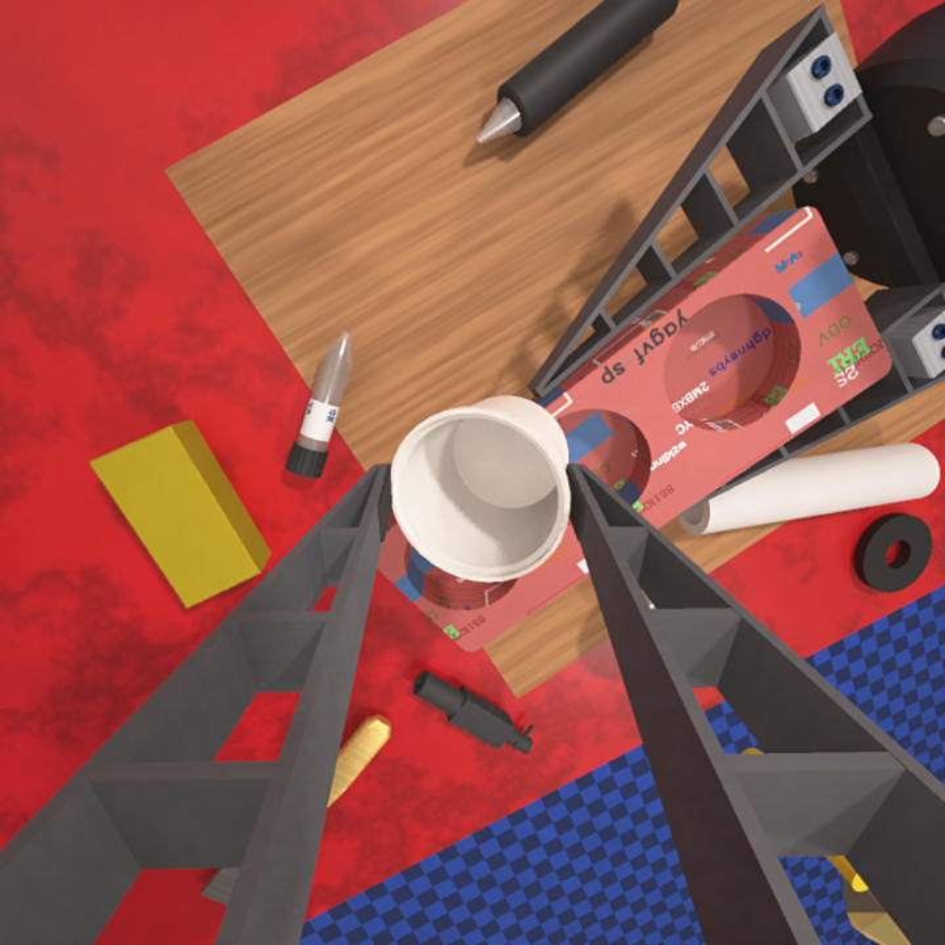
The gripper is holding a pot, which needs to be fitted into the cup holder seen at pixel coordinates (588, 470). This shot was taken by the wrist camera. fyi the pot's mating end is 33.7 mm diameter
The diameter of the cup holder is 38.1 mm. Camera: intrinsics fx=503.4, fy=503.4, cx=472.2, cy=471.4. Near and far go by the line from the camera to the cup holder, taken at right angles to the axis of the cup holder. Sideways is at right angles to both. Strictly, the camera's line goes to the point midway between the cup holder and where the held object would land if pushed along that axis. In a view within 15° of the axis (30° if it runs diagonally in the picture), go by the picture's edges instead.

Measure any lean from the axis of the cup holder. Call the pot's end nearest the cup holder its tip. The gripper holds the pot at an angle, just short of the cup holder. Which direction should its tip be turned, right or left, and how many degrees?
Left, 15 degrees

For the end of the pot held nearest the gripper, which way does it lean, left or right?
left

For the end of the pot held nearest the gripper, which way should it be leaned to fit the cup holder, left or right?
right

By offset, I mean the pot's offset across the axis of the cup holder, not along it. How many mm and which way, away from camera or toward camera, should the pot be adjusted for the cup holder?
17.8 mm away from the camera.

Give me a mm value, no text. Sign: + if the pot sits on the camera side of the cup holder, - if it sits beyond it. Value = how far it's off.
17.8

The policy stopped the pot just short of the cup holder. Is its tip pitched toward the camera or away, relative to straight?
Its tip is pitched away from the camera.

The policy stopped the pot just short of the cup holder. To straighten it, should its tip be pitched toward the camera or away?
Its tip should be pitched toward the camera.

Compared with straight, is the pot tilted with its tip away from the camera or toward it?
It's tilted with its tip away from the camera.

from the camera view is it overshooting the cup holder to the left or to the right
to the left

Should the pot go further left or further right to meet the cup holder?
right

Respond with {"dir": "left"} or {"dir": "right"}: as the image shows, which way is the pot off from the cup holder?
{"dir": "left"}
